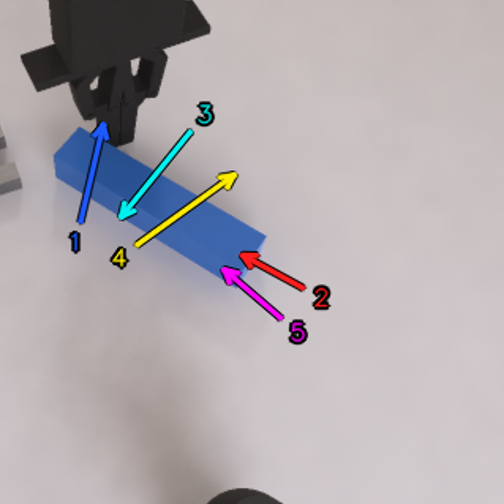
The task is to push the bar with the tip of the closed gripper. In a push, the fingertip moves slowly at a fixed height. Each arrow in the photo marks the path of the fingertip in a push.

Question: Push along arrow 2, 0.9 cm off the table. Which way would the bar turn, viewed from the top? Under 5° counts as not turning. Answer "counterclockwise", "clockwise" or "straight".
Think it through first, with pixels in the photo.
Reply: The push goes from [302, 287] to [242, 255].
In the photo, it goes mostly left.
The center of mass is at [155, 205].
The push's line passes through the center of mass.
Pushing left, through the center of mass, slides it with almost no turn.
Answer: straight
